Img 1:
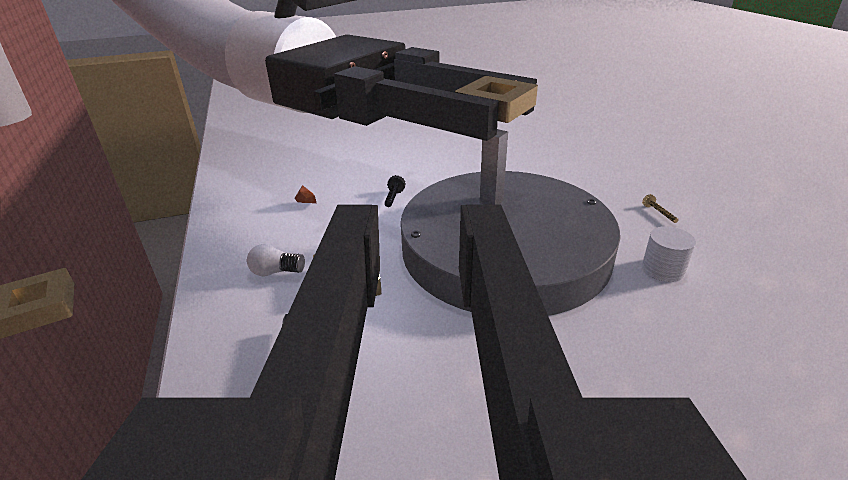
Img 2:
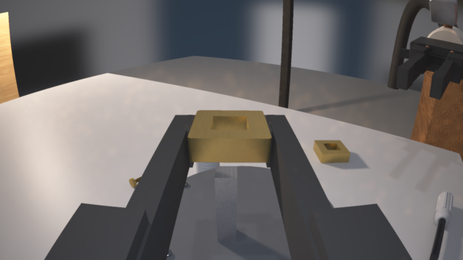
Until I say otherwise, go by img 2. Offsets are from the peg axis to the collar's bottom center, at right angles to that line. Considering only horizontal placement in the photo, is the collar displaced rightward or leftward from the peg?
It's displaced rightward.
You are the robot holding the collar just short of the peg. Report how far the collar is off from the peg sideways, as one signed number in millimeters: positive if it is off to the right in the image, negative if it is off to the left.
+2 mm
